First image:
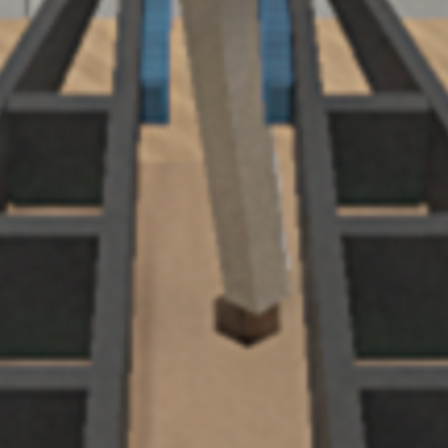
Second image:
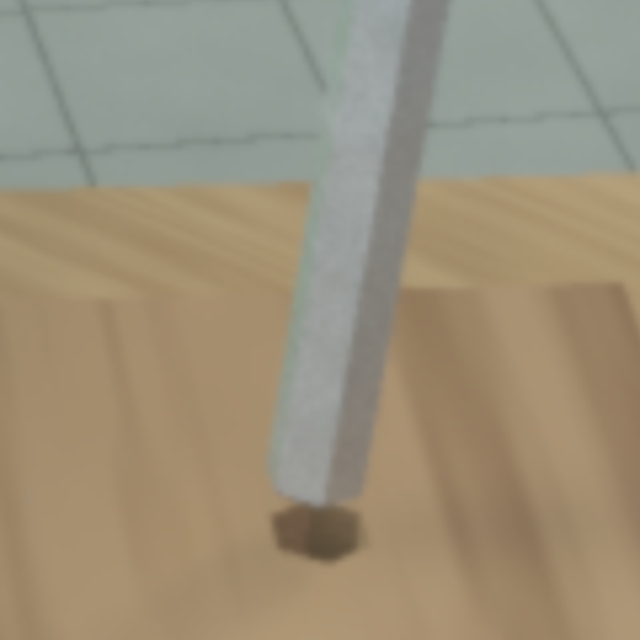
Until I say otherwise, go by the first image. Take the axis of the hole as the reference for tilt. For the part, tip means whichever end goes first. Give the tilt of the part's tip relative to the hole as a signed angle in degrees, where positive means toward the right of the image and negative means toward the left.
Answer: +5°
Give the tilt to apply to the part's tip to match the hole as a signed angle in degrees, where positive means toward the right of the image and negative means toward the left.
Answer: -5°
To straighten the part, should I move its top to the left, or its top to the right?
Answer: Top to the right
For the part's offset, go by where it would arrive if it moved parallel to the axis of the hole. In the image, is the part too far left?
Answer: No
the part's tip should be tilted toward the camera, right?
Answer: yes
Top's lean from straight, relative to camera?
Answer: 7° toward the camera.
